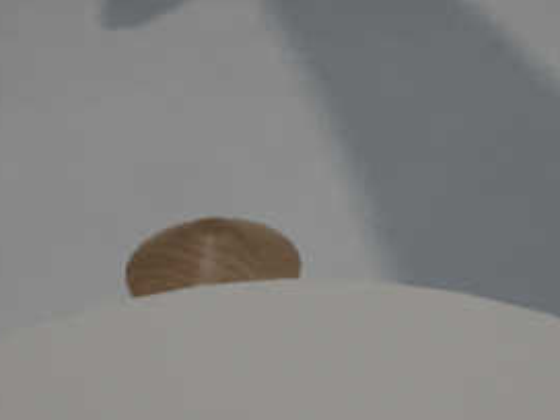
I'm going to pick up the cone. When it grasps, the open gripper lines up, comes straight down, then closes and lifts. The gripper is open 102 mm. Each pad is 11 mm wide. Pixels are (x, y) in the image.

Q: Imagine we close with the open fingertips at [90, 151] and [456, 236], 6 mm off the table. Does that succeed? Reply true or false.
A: false
